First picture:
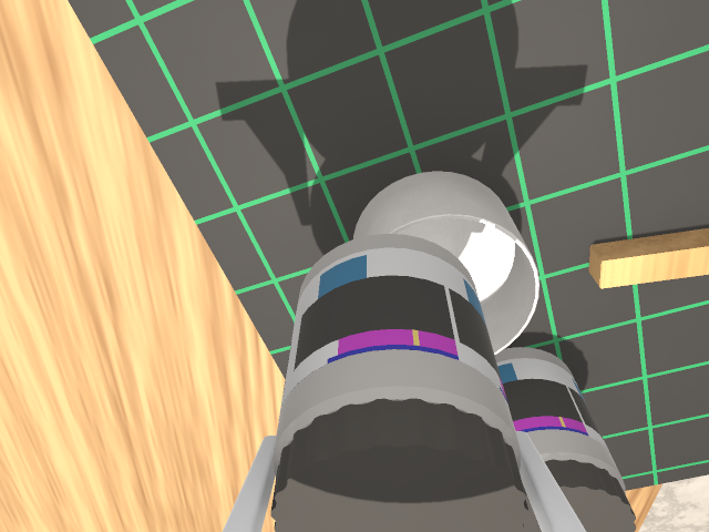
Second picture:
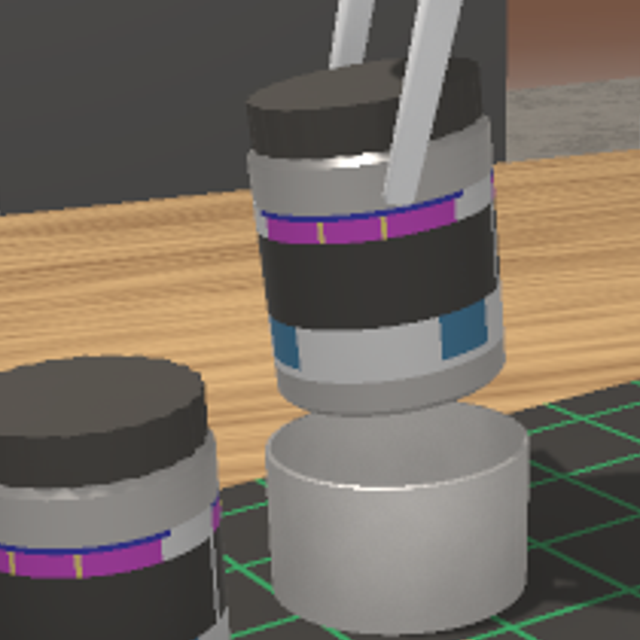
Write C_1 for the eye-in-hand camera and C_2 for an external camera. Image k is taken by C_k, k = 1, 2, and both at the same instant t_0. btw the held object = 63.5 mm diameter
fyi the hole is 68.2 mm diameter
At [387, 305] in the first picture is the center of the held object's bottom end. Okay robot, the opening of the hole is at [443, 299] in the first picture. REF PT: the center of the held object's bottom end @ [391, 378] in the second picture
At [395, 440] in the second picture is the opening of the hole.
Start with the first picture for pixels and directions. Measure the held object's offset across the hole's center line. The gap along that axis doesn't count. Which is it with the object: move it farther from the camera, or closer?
Move it farther from the camera, 7.9 mm.

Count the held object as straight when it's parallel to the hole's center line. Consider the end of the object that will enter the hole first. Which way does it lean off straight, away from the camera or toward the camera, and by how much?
Toward the camera, 5°

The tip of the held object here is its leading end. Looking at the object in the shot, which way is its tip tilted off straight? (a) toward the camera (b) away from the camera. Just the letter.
a

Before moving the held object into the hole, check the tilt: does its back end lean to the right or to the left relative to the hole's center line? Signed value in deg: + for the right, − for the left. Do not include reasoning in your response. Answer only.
-1

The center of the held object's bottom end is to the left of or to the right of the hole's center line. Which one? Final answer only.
Left

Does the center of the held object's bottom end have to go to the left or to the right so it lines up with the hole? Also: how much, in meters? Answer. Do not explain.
0.0209 m right
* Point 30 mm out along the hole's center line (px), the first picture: [455, 351]
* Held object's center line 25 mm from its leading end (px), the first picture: [389, 355]
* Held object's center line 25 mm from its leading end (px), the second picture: [382, 291]
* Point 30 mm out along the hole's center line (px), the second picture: [393, 331]
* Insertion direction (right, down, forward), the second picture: [0.08, 0.88, 0.47]
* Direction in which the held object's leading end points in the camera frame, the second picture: [0.16, 0.86, 0.48]
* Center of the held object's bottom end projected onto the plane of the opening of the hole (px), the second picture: [391, 413]
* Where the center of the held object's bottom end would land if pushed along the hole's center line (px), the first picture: [386, 290]

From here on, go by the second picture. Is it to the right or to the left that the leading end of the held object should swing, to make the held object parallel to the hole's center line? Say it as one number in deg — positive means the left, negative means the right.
4

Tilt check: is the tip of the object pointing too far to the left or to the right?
right
